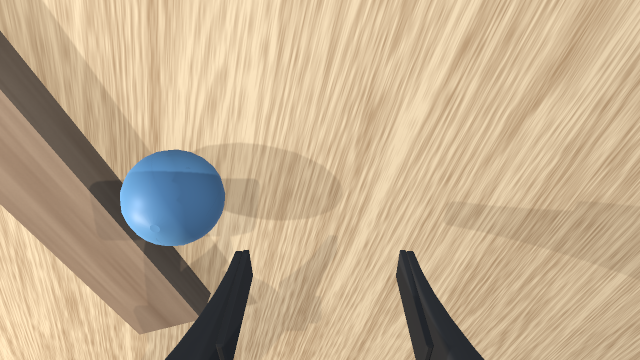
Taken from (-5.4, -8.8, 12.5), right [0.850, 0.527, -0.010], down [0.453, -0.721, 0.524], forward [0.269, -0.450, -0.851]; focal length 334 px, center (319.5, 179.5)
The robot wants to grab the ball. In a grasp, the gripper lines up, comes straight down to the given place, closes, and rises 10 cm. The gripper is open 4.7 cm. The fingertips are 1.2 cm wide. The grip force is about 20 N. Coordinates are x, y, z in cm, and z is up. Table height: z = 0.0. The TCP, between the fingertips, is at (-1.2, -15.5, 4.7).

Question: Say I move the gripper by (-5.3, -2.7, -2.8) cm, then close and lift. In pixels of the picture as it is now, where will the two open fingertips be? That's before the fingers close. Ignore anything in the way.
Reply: (111, 199) and (232, 199)

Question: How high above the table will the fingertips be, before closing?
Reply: 1.9 cm

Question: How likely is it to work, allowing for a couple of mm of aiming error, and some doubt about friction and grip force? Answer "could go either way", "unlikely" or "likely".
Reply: likely
